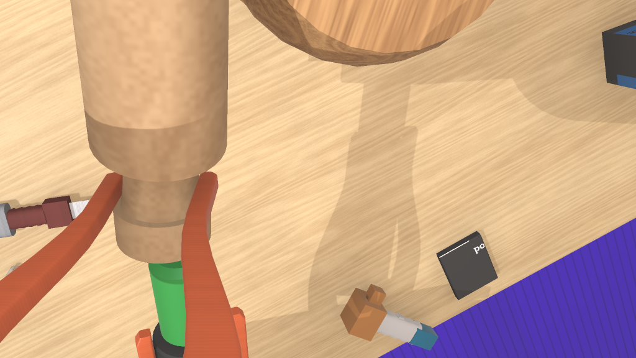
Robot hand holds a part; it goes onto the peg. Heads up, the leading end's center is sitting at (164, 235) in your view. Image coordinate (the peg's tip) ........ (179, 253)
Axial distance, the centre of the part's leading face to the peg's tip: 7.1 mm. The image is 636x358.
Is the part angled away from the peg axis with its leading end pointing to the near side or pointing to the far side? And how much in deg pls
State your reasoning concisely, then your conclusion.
If it were straight, the part would be seen about 56° from end-on
It's seen about 54° from end-on
Its rear end leans 56 - 54 = 2° to the near side, so its leading end points to the far side
So: far side, 2 deg
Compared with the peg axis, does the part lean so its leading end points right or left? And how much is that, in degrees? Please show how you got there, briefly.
Leading end at (164, 235)
50 mm back along its center line: (153, 37)
If it were straight, that would be at (131, 36)
The difference has a component of 21.5 px right
At about 5.08 px/mm, that's 21.5 / 5.08 = 4.2 mm
Its rear end leans asin(4.2 / 50) = 5° that way, so its leading end points left
So: left, 5 deg
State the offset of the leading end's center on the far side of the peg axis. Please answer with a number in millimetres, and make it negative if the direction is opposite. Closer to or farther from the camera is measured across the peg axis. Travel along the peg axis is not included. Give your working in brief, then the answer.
Leading end at (164, 235), peg at (179, 253)
Gap along the axis ≈ 7.1 mm
Pushed straight on, it lands at (168, 258)
Its miss has a component of 2.7 px to the near side
Scale that way ≈ 2.32 px/mm
Offset = 2.7 / 2.32 = 1.2 mm
So: -1.2
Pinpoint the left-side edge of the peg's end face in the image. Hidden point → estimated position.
(155, 257)
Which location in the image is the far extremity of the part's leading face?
(161, 210)
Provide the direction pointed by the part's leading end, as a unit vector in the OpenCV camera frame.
[-0.09, 0.86, 0.50]
